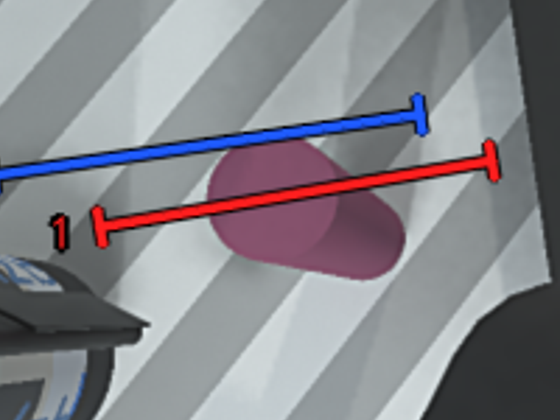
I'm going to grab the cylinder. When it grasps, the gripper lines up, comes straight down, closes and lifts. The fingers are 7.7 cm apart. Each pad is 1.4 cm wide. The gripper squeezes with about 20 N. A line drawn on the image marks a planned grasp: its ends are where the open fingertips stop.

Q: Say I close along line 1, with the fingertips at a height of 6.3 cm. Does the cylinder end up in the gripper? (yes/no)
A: yes
